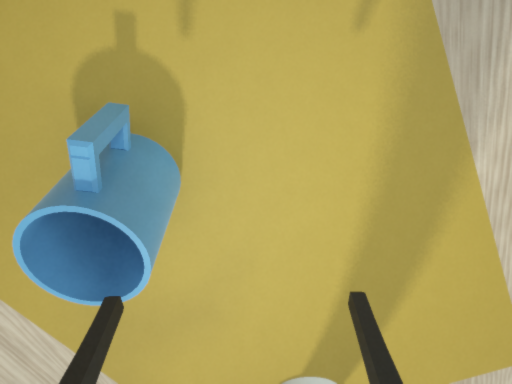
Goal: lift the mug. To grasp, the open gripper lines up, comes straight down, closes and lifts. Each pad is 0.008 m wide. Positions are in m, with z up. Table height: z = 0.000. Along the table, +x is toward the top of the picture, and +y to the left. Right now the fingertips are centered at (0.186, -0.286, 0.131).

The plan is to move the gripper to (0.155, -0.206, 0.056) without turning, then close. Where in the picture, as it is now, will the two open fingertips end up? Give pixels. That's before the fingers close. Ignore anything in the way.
(42, 240) and (186, 238)

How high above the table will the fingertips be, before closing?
0.056 m

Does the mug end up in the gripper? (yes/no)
yes
